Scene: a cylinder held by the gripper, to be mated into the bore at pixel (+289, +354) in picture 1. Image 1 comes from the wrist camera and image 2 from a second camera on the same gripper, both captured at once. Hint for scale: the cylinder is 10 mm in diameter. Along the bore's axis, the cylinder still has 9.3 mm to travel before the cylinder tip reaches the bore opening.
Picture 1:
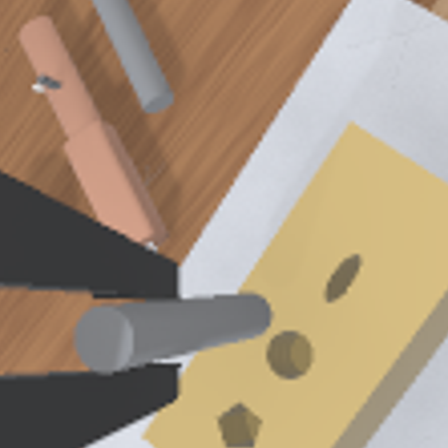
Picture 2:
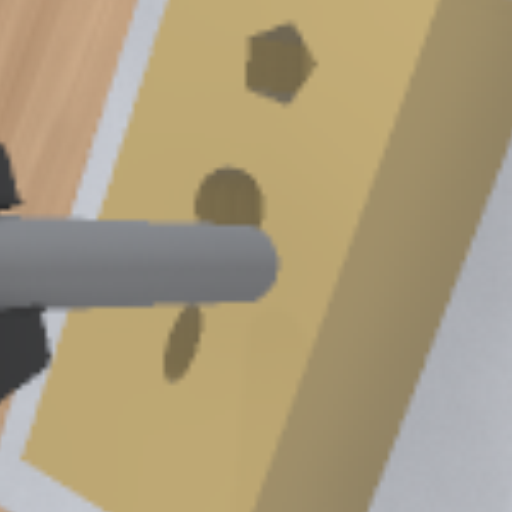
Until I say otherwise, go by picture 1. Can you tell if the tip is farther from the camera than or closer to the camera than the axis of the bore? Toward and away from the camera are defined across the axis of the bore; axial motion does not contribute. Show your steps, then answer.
Picture 1: tip at [250, 315], bore at [289, 354]
Picture 2: tip at [245, 263], bore at [229, 207]
Let g be the gap along the axis, d the offset away from picture 1's camera, and s the offset downward in picture 1
s ≈ -8.8 mm
In picture 1 it looks 8.0 mm out along the axis: 0.32 g + 0.94 d + 0.07 s = 8.0
In picture 2 it looks -1.8 mm out along the axis: 0.5 g - 0.85 d + 0.17 s = -1.8
Solving: g = 9.5 mm, d = 5.9 mm
Answer: farther
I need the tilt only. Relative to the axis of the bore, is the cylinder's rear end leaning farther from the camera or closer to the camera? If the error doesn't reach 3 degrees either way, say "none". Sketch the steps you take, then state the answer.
If it were straight, the cylinder would be seen about 21° from end-on
It's seen about 19° from end-on
Its rear end leans 21 - 19 = 2° closer to the camera, so its tip points farther from the camera
Answer: none
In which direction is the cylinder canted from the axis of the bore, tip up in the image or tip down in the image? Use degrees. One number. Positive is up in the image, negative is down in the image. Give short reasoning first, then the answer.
Tip at [250, 315]
50 mm back along its center line: [153, 331]
If it were straight, that would be at [140, 309]
The difference has a component of 21.8 px down in the image
At about 6.0 px/mm, that's 21.8 / 6.0 = 3.6 mm
Its rear end leans asin(3.6 / 50) = 4° that way, so its tip points up in the image
Answer: 4
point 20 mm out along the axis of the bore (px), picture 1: [258, 356]
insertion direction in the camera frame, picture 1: [0.40, -0.01, 0.91]
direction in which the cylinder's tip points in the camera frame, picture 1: [0.36, -0.08, 0.93]
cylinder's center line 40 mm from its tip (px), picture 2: [42, 263]
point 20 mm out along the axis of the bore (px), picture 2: [149, 211]
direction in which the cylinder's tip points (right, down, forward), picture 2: [0.57, 0.02, 0.82]
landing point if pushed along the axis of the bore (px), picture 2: [279, 259]
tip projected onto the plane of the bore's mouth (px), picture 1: [265, 316]
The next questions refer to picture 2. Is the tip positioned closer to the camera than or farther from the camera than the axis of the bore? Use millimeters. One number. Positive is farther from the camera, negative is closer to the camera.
-7.2
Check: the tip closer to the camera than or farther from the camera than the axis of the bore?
closer
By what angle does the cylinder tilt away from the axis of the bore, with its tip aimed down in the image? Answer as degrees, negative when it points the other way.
4
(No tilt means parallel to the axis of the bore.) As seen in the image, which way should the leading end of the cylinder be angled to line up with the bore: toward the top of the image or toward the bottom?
top
